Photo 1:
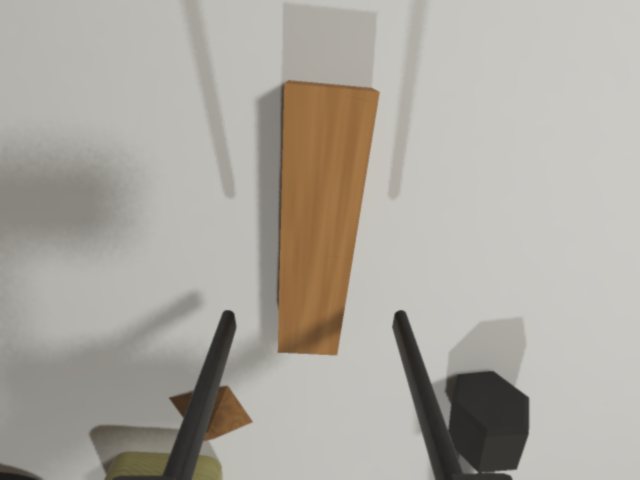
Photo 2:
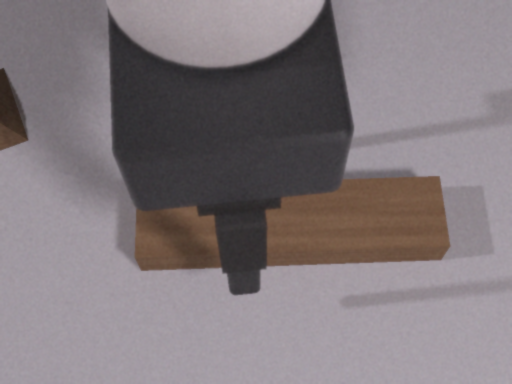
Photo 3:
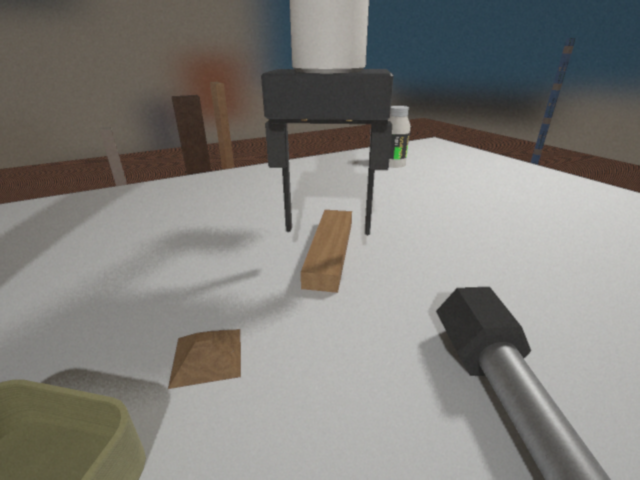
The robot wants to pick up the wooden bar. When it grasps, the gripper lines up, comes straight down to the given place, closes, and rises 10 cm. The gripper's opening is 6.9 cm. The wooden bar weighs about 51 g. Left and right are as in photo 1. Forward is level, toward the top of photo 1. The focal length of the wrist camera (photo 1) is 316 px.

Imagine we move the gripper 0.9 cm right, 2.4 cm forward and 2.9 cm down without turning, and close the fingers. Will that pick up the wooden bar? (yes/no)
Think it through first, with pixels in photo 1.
Open fingertips: (262, 238) and (404, 239)
Their height above the table: 0.8 cm
Way in: clear.
The fingers overlap it by 1.1 cm from their tips.
Width at the pads: 3.3 cm
Once gripped, the pads press on it head-on.
Weight: about 51 g
Center of mass: (317, 241), 0.1 cm horizontally from the middle of where it's gripped
The pads can hold that.
Answer: yes

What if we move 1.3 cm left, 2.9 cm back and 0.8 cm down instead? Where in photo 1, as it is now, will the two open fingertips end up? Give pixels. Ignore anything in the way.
(221, 349) and (357, 349)

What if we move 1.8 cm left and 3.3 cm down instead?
(215, 274) and (345, 275)

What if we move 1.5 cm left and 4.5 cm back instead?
(217, 383) and (352, 383)

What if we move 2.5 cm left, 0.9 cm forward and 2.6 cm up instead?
(146, 350) and (340, 350)

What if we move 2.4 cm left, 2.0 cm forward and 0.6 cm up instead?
(165, 292) and (341, 292)

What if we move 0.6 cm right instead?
(251, 318) and (406, 318)

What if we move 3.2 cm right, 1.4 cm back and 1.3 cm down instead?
(310, 319) and (448, 319)
